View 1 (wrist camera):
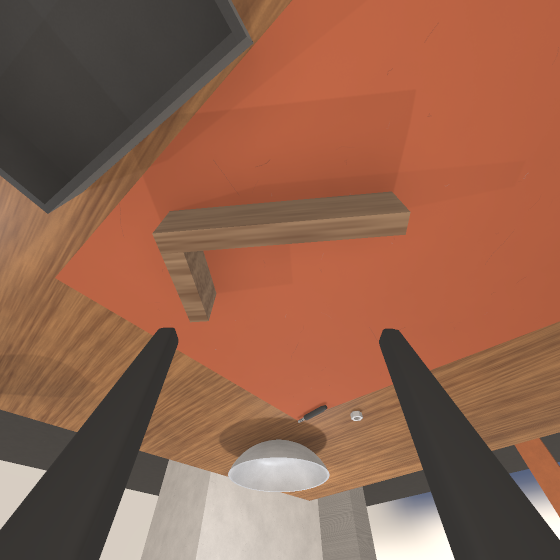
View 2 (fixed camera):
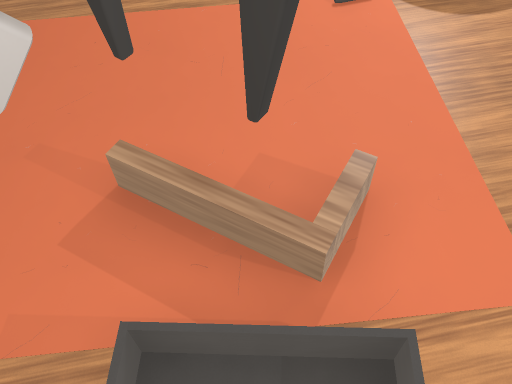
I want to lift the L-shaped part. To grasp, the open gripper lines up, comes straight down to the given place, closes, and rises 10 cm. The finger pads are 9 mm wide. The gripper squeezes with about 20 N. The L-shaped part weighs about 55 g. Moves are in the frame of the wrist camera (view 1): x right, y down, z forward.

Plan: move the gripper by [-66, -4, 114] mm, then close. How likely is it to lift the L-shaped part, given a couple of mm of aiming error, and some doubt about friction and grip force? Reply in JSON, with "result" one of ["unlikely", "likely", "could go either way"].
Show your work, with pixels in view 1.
Open fingertips: [147, 298] and [238, 299]
Their height above the table: 18 mm
Way in: clear.
The fingers overlap it by 14 mm from their tips.
Width at the pads: 13 mm
Once gripped, the pads press on it head-on.
Weight: about 55 g
Center of mass: [251, 239], 66 mm horizontally from the middle of where it's gripped
The pads can hold that.
Answer: {"result": "likely"}

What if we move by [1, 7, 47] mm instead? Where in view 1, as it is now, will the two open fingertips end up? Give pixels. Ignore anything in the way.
[213, 329] and [347, 330]
